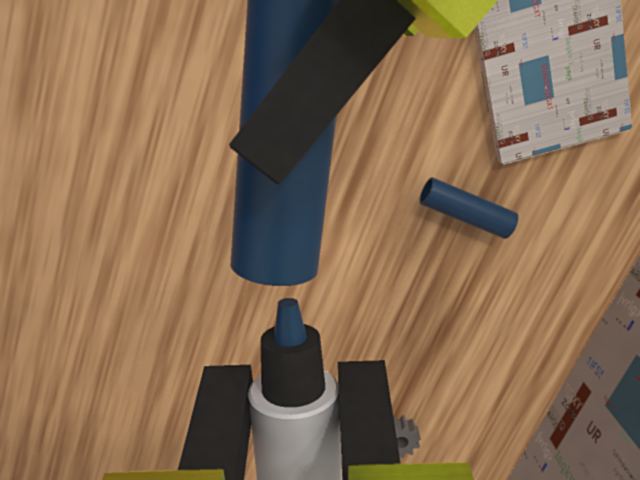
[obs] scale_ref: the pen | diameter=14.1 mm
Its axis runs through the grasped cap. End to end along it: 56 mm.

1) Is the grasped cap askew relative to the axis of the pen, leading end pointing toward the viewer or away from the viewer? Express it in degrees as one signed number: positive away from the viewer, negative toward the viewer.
-0.1
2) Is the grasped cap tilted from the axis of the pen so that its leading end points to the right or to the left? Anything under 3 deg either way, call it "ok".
Left
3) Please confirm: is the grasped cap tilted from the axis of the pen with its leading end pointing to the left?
Yes
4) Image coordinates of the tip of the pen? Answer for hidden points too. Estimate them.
(287, 302)
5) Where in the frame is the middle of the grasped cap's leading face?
(274, 268)
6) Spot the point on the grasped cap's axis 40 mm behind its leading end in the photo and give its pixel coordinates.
(293, 59)
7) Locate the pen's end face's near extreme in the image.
(288, 307)
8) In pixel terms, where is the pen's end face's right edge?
(298, 301)
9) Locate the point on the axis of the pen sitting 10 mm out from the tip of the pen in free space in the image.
(284, 257)
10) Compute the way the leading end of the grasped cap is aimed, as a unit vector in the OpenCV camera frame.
[-0.11, 0.94, 0.33]
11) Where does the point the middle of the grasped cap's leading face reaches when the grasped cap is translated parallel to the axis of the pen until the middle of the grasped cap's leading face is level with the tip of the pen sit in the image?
(277, 304)
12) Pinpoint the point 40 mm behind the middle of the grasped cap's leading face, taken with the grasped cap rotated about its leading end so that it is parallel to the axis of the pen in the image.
(258, 58)
